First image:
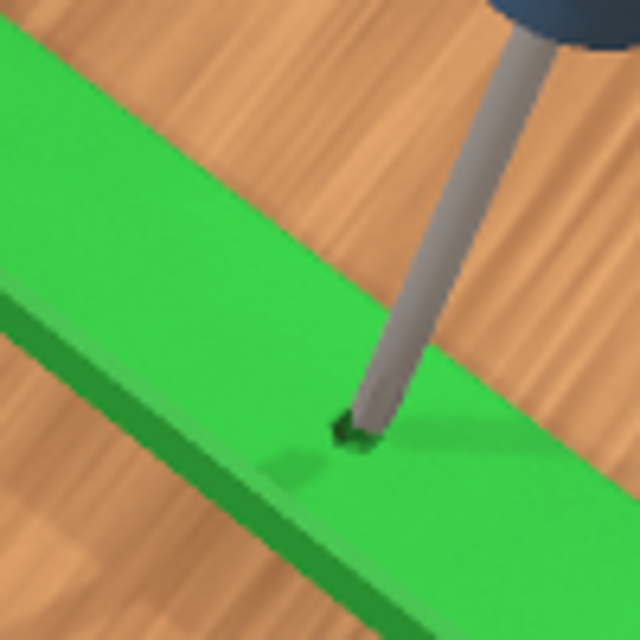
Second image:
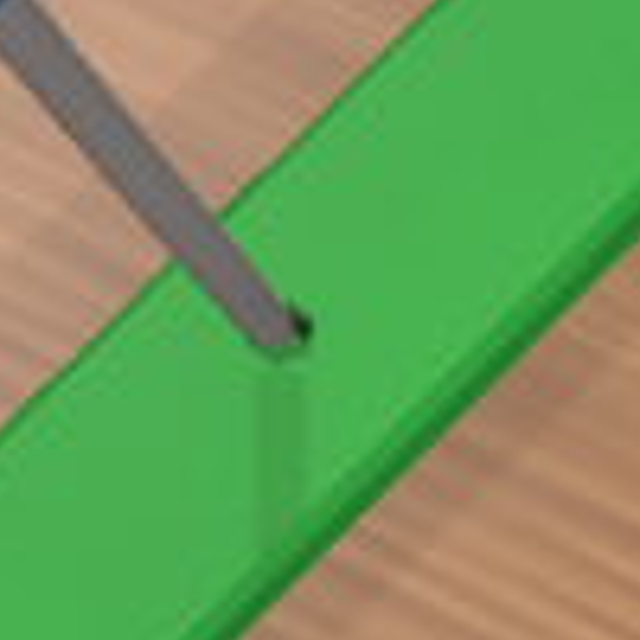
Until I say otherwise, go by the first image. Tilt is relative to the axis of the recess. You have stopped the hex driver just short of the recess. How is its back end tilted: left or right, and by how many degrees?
Right, 8°
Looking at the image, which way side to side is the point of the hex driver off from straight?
Left
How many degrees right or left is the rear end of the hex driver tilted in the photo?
8° right.
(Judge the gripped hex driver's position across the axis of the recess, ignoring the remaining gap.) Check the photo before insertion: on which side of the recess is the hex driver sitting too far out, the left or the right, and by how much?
The right, 0.9 mm
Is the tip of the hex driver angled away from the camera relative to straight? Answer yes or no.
yes
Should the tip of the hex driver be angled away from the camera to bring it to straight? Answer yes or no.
no
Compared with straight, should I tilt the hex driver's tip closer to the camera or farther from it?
Closer to the camera.
